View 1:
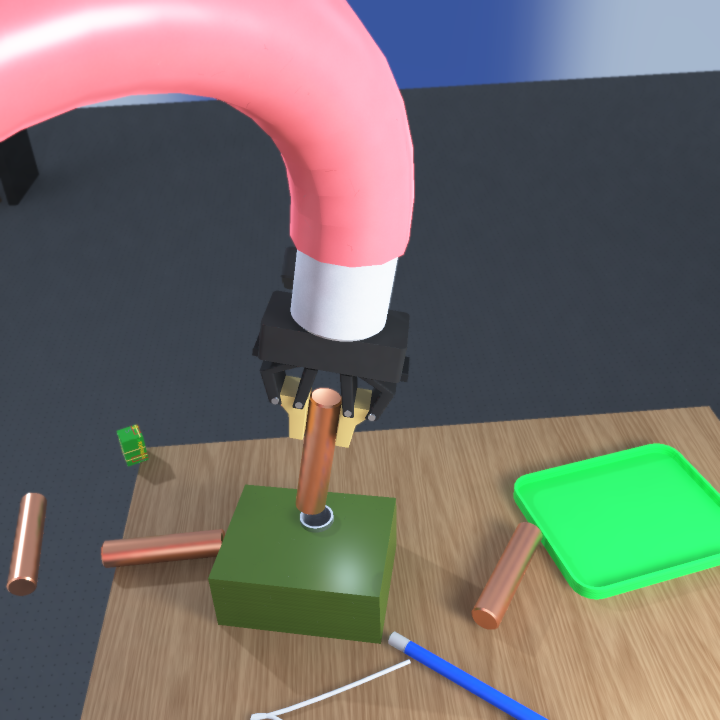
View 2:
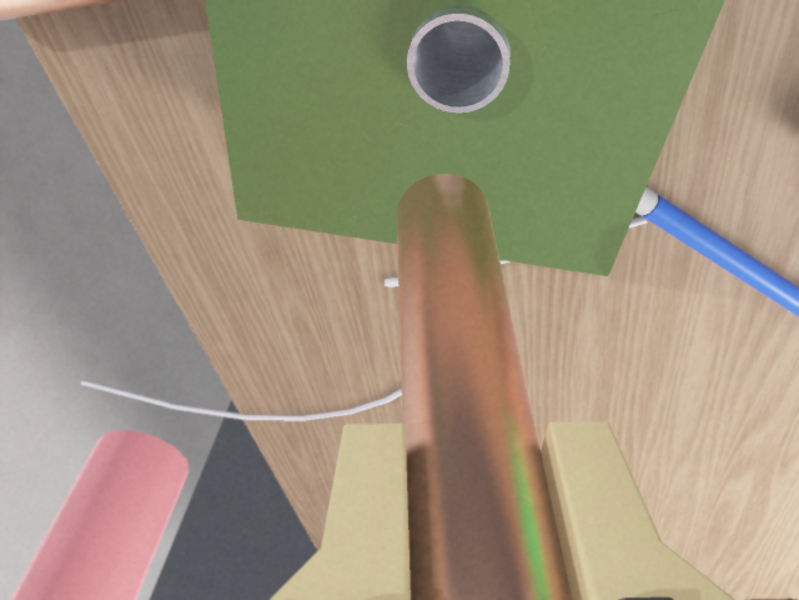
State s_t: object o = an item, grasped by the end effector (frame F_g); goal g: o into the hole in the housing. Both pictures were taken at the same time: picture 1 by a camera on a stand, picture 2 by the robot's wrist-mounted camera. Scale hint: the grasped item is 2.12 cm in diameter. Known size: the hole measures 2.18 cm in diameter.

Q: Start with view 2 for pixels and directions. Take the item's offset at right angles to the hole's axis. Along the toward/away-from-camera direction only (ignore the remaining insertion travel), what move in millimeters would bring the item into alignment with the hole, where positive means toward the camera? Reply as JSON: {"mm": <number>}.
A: {"mm": 19.9}
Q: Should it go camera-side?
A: Yes.
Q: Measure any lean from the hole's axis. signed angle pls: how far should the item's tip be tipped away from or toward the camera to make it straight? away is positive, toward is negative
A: -3.8°
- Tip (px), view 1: (310, 505)
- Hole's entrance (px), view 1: (316, 515)
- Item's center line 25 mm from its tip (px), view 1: (314, 478)
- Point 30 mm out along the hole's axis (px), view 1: (313, 486)
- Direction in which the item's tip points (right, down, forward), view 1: [-0.14, 0.83, 0.53]
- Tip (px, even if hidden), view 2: (441, 210)
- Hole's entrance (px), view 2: (457, 66)
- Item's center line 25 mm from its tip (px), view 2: (450, 281)
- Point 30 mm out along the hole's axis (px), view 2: (444, 130)
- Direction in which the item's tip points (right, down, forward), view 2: [-0.02, -0.68, 0.73]
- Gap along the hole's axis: 31.3 mm
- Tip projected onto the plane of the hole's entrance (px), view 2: (454, 138)
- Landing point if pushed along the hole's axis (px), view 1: (313, 536)
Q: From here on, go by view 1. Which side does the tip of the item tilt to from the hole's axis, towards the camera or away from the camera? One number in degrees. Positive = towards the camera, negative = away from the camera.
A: 0.6
